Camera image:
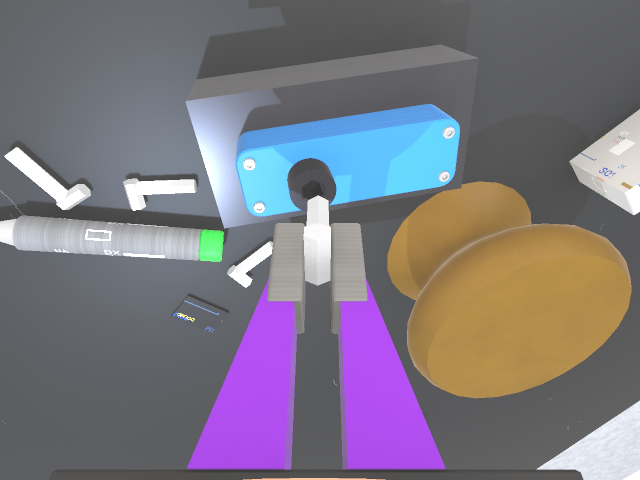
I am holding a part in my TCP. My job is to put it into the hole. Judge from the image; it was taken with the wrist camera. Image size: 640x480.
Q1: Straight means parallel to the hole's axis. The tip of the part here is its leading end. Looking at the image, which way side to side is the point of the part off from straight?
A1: Right
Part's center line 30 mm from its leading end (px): [317, 258]
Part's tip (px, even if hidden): [318, 204]

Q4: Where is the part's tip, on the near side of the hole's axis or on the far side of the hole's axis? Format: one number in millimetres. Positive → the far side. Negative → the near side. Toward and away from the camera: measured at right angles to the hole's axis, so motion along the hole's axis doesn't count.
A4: -2.0

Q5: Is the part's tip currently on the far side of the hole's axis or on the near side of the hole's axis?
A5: Near side
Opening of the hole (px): [313, 191]
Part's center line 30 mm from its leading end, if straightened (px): [333, 256]
